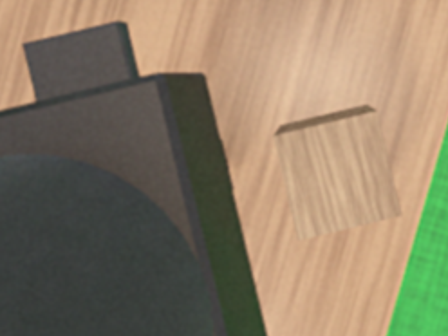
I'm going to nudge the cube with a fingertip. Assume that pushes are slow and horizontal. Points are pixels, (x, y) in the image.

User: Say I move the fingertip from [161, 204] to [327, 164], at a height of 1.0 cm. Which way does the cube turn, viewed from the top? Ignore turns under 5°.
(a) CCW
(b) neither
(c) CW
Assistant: b
